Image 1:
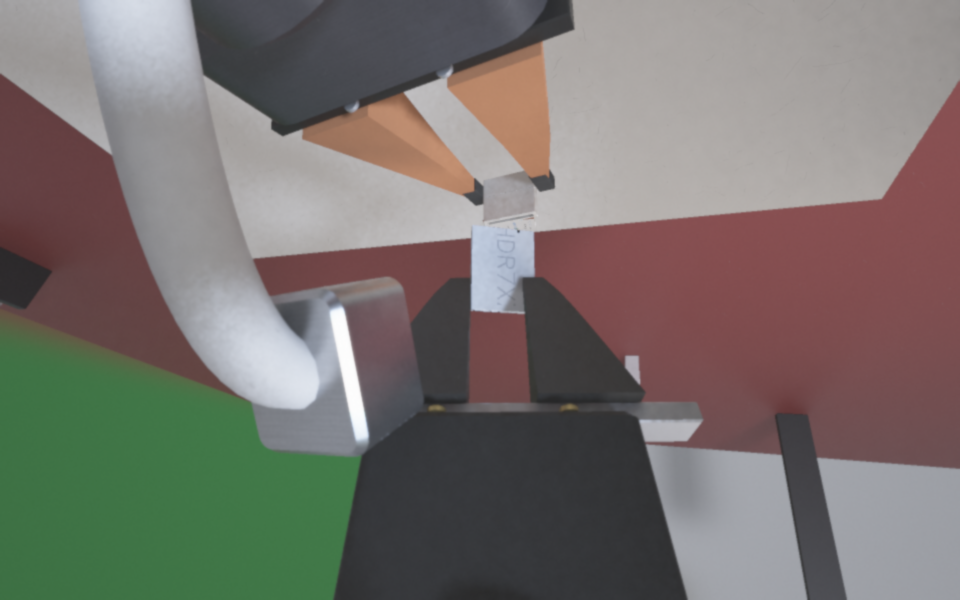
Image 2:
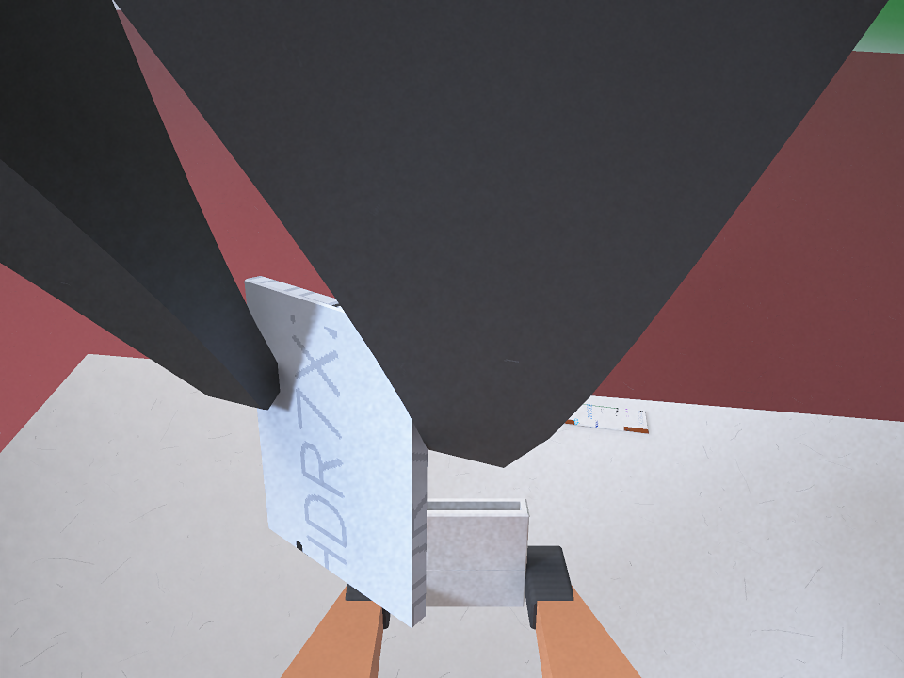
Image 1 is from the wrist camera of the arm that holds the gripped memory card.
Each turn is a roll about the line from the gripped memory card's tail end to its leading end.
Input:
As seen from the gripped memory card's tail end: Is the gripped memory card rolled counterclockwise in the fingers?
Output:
No
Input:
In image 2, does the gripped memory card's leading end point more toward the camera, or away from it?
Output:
Away
